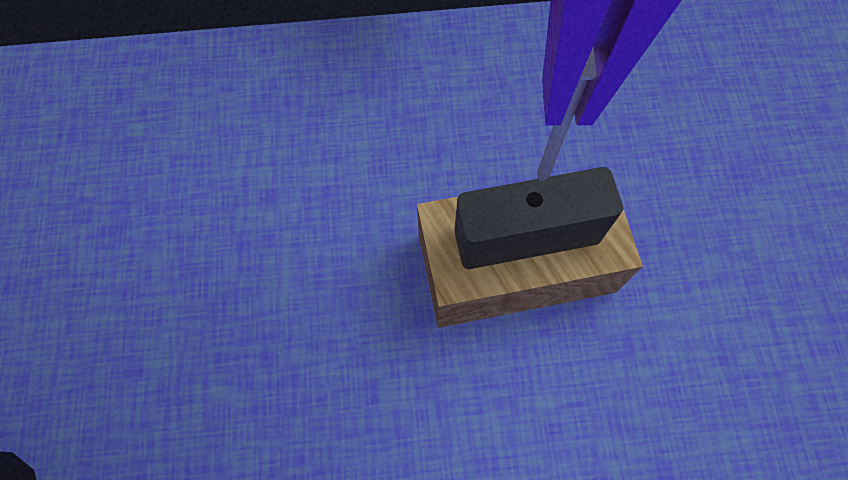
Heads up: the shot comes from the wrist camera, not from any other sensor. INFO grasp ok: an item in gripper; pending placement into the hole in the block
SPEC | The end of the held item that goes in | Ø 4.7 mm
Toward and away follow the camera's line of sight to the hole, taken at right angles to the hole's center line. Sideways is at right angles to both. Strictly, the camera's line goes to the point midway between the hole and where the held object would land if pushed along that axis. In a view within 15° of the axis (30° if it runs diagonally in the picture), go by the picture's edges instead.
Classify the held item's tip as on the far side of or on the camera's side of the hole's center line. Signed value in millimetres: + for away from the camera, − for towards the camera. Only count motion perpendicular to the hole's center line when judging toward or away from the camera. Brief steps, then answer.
Tip at [540, 182], hole at [534, 199]
Gap along the axis ≈ 16.5 mm
Pushed straight in, it lands at [533, 200]
Its miss has a component of 1.5 px towards the camera
Scale that way ≈ 2.31 px/mm
Offset = 1.5 / 2.31 = 0.6 mm
=> -0.6

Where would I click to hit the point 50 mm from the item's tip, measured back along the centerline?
[568, 107]

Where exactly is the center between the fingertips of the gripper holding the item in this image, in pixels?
[565, 105]

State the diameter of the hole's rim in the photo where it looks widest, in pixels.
17 px

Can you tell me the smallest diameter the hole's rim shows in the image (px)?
15 px

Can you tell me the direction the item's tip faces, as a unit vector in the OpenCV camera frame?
[0.00, 0.36, 0.93]
